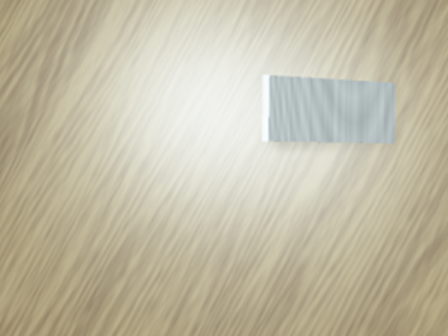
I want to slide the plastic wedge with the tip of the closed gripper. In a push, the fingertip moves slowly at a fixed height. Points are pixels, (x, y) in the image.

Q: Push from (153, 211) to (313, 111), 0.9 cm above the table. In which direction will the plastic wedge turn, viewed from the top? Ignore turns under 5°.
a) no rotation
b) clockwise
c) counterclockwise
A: a
